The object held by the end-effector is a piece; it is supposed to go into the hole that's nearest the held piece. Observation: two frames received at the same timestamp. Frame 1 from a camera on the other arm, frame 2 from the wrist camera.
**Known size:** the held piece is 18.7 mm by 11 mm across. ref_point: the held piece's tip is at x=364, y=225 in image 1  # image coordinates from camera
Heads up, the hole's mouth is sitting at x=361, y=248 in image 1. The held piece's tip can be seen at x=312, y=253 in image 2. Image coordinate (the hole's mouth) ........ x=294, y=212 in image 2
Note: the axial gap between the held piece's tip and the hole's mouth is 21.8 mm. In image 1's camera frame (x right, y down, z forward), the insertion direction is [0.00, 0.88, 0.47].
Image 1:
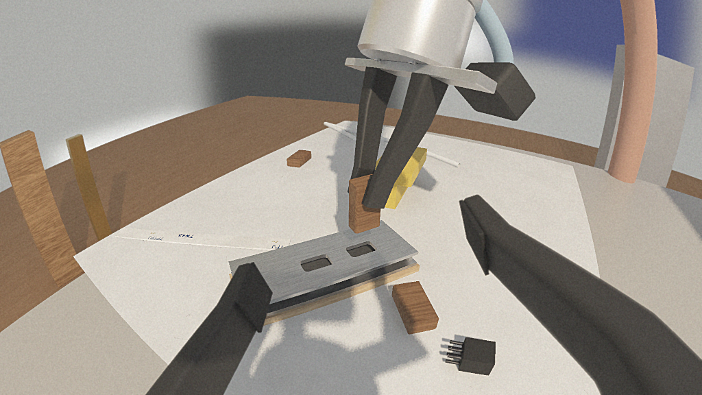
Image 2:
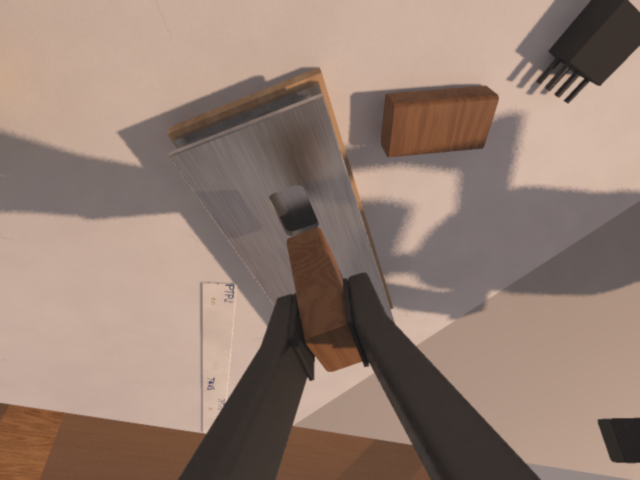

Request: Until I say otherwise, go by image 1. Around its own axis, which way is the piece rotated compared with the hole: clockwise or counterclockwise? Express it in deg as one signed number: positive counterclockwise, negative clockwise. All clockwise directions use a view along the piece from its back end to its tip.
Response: +1

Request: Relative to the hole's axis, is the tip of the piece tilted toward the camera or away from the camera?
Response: Away

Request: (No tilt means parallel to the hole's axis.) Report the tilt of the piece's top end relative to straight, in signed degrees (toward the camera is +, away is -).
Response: +4°

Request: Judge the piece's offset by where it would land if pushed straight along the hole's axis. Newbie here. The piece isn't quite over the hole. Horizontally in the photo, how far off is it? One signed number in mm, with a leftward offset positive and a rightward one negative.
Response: -1.4 mm

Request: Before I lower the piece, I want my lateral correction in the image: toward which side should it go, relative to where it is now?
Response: The left.

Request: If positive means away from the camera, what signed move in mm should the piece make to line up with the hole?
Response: +3.6 mm
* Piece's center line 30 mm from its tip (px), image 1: x=365, y=185
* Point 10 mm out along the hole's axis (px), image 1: x=361, y=237
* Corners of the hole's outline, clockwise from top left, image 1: x=344, y=248, x=369, y=240, x=378, y=249, x=352, y=258
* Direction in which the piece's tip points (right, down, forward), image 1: [0.00, 0.85, 0.52]
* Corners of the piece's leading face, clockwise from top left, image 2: x=284, y=239, x=319, y=225, x=338, y=265, x=306, y=277
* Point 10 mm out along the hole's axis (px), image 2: x=297, y=230
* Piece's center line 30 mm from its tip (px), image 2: x=334, y=337
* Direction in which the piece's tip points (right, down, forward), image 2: [-0.18, -0.68, 0.71]
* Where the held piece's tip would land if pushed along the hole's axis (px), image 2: x=305, y=210
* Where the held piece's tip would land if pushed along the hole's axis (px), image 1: x=363, y=252
